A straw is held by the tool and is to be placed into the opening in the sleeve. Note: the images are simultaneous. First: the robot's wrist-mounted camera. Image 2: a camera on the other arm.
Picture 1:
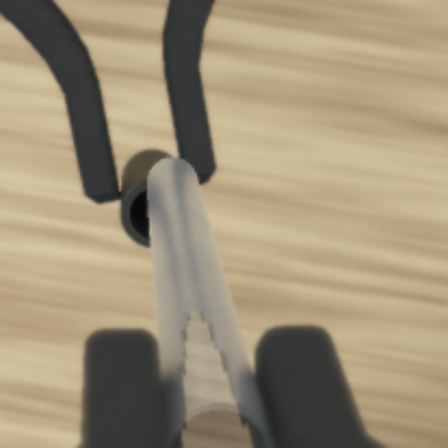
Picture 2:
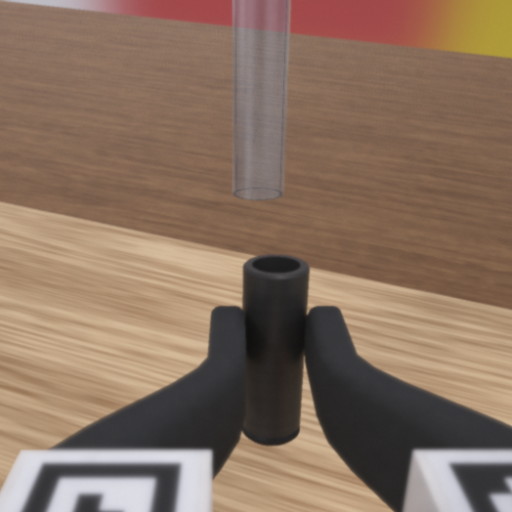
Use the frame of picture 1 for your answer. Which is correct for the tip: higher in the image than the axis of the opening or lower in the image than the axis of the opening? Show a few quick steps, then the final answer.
Tip at x=172, y=183, opening at x=155, y=213
Gap along the axis ≈ 13.2 mm
Pushed straight in, it lands at x=170, y=169
Its miss has a component of 44.5 px toward the top of the picture
Scale that way ≈ 6.51 px/mm
Offset = 44.5 / 6.51 = 6.8 mm
Final answer: Higher

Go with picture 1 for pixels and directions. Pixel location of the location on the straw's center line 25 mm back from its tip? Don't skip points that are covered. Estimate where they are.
x=177, y=214

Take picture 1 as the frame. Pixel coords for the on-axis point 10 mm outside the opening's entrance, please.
x=156, y=226

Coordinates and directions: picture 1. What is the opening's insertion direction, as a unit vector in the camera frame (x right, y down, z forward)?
[0.02, -0.33, 0.94]

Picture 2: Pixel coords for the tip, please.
x=258, y=193

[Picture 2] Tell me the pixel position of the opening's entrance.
x=276, y=264

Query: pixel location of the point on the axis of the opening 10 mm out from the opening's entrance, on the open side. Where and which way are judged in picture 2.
x=278, y=204

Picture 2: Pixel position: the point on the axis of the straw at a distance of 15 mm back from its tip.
x=260, y=81

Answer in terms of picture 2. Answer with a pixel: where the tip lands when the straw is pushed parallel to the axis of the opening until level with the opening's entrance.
x=256, y=278

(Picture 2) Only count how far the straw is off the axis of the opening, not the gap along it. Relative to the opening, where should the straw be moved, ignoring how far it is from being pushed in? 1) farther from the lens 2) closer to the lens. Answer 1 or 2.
1
